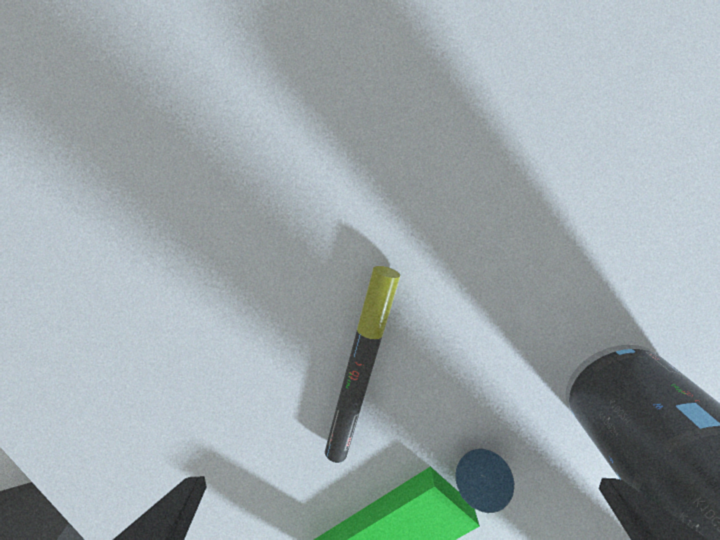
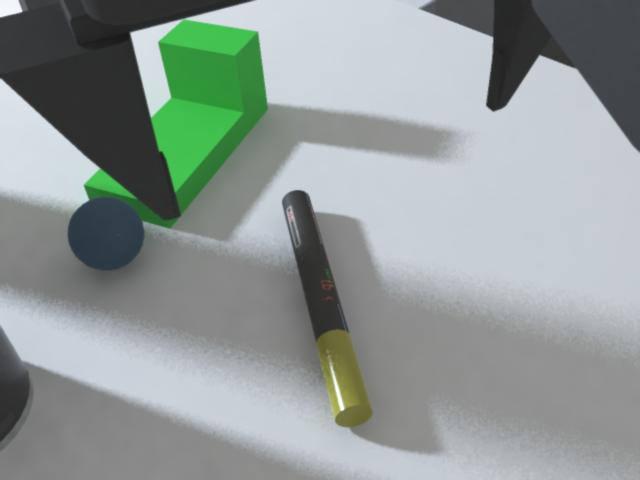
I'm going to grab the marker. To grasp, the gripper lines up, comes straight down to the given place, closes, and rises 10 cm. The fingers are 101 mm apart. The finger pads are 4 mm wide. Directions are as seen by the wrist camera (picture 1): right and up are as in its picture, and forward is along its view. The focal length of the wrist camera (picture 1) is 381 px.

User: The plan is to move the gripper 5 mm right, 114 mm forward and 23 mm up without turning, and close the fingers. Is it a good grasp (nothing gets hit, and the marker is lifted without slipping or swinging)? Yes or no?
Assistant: No

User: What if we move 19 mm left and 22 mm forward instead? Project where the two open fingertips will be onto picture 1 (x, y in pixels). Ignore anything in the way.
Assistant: (174, 442) and (495, 443)

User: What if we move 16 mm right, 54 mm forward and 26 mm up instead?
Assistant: (300, 341) and (553, 341)
